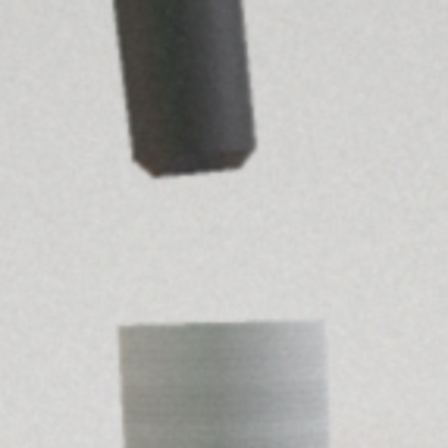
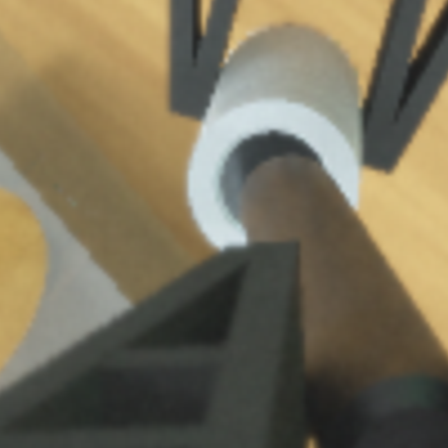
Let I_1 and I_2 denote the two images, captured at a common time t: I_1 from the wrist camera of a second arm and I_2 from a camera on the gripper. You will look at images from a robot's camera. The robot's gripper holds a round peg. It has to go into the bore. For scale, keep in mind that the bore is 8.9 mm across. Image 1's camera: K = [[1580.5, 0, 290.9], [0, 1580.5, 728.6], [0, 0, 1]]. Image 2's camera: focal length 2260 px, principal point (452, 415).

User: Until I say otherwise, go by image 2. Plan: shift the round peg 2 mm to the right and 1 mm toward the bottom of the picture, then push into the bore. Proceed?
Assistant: Not yet. That move goes the wrong way. Tilt the round peg's rear end 6° to the left and 5° toward the bottom of the picture, pivoting on its leading end. Shift the round peg 2 mm to the left and 1 mm toward the bottom of the picture. Then guide it straight in.
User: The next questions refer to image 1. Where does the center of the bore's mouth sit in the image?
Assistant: (223, 323)
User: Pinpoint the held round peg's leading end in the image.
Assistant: (196, 173)
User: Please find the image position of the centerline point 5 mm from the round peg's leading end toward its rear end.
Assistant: (187, 90)
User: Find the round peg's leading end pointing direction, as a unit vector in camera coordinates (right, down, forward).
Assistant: [0.10, 0.93, 0.35]
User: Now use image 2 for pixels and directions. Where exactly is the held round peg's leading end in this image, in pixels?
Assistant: (289, 204)
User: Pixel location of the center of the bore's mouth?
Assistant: (273, 185)
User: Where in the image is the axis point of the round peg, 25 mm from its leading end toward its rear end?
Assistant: (315, 259)
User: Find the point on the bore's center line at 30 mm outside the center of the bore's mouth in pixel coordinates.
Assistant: (257, 283)
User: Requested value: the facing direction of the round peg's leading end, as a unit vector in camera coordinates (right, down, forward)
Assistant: [-0.14, -0.24, 0.96]
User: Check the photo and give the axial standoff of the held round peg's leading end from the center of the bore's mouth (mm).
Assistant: 9
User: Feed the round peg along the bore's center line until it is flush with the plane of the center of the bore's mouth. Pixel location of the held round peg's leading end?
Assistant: (293, 178)
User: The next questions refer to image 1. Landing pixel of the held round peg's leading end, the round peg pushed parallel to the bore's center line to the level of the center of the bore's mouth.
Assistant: (202, 323)
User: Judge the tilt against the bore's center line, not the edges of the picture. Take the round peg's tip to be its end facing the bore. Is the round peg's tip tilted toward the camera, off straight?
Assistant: No.
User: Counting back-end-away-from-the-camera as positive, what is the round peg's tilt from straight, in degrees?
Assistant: -6 degrees
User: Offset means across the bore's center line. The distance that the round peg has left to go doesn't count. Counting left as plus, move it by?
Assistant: -1 mm
